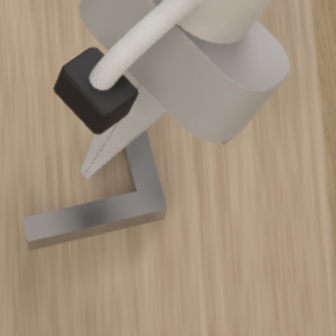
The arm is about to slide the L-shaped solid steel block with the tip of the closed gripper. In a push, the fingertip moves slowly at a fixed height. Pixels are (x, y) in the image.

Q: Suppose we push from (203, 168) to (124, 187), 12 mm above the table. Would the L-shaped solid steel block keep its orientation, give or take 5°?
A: Yes.
